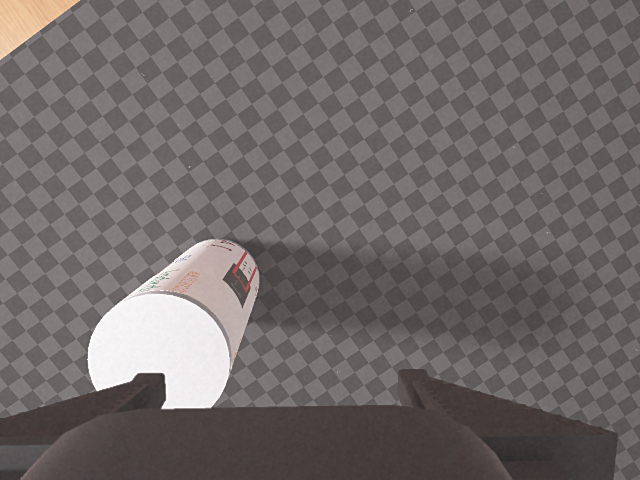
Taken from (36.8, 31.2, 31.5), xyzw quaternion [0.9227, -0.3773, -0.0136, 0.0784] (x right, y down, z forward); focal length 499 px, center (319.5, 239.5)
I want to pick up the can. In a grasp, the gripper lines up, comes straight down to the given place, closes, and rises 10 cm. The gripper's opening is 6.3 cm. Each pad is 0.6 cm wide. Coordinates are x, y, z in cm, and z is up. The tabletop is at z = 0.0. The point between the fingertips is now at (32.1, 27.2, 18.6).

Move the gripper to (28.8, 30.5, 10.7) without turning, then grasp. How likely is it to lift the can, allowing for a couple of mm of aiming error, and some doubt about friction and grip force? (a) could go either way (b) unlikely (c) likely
a

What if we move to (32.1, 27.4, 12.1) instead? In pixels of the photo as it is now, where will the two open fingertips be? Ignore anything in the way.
(207, 311) and (364, 309)

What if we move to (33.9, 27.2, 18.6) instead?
(210, 343) and (442, 340)

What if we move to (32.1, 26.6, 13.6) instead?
(215, 337) and (383, 335)

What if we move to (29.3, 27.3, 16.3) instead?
(123, 411) and (318, 408)
